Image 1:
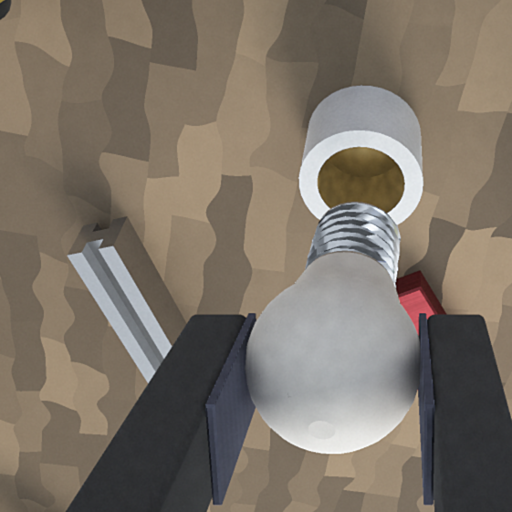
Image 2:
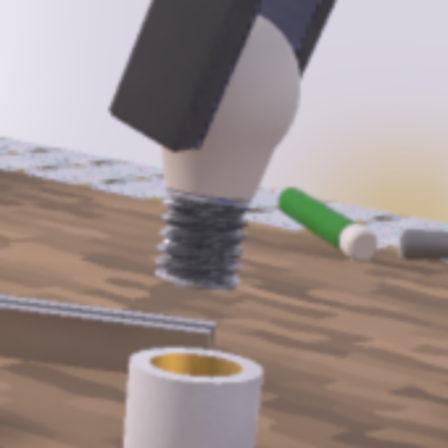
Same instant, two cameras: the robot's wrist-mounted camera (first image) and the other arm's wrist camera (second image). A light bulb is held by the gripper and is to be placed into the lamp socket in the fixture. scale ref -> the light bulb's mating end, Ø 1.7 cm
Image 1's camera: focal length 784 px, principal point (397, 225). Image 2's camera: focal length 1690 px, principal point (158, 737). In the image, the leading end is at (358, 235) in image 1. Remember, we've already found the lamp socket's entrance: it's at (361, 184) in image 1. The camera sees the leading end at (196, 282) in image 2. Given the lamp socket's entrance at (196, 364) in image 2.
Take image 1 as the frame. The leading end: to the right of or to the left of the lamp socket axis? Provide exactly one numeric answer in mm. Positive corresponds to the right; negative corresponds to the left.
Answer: 0.1
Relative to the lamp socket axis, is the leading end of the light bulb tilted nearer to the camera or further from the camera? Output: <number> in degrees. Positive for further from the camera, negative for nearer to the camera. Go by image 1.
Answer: 2
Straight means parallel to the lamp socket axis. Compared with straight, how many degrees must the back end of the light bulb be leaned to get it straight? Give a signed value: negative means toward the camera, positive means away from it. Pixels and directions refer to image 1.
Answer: +2°
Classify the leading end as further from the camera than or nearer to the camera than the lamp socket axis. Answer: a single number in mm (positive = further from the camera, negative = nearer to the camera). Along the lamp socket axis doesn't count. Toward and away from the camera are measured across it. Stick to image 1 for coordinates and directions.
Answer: 1.6
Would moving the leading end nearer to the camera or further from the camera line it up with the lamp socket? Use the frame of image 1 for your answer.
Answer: Nearer
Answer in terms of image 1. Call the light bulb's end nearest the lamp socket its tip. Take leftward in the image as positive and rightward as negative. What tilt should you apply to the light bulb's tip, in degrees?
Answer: 4°
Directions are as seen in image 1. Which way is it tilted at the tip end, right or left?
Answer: right
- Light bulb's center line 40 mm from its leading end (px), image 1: (330, 384)
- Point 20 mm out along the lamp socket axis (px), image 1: (357, 242)
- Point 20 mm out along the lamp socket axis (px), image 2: (205, 261)
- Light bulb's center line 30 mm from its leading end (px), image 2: (220, 118)
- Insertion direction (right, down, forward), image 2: [-0.08, 0.89, 0.44]
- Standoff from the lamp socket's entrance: 15.7 mm
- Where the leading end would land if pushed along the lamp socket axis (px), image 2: (189, 363)
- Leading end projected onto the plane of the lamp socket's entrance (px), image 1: (361, 190)
